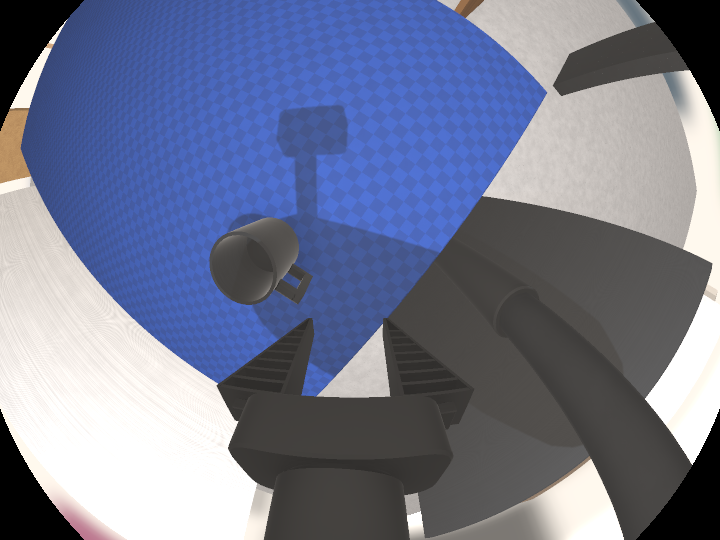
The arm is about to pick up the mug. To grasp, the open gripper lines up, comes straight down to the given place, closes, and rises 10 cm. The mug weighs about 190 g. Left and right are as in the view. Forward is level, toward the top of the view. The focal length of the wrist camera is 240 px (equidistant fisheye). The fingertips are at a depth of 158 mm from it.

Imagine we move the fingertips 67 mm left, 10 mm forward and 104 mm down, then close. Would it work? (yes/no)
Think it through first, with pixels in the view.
Open fingertips: (269, 264) and (310, 264)
Their height above the table: 39 mm
Way in: clear.
The fingers overlap it by 48 mm from their tips.
Width at the pads: 9 mm
Once gripped, the pads press on it about 5° from head-on.
Weight: about 190 g
Center of mass: (264, 257), 28 mm horizontally from the middle of where it's gripped
The pads can hold that.
Answer: yes
